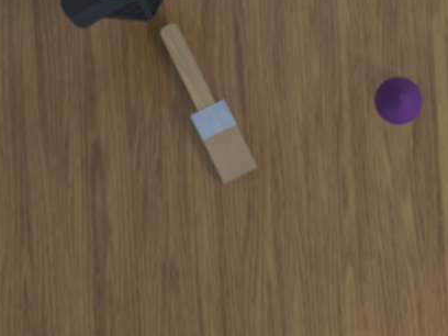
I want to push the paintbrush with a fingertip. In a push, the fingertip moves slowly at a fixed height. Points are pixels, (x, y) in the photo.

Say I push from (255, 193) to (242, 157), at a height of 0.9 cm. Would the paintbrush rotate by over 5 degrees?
No.
